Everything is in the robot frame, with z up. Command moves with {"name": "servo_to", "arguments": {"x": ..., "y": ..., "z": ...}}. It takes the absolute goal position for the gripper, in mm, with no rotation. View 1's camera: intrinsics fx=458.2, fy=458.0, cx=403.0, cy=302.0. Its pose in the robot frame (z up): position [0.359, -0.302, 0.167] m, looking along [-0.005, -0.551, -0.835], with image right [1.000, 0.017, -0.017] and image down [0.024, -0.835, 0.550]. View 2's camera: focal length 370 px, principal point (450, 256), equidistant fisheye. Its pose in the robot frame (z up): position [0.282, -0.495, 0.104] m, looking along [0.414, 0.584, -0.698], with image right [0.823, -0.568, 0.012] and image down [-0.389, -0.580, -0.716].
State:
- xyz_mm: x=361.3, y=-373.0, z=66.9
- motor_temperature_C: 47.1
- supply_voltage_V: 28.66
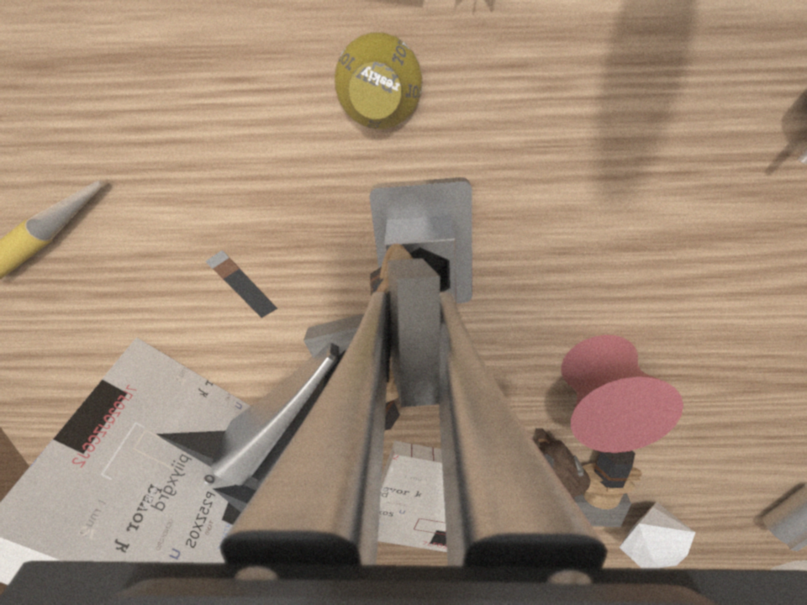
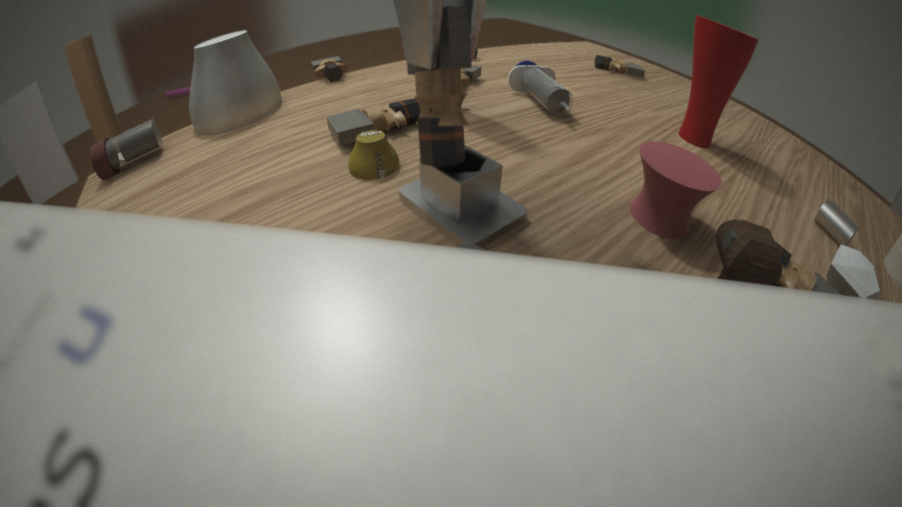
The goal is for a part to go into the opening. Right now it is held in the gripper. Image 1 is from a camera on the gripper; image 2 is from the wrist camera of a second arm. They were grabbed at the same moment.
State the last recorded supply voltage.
28.66 V
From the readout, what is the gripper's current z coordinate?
66.9
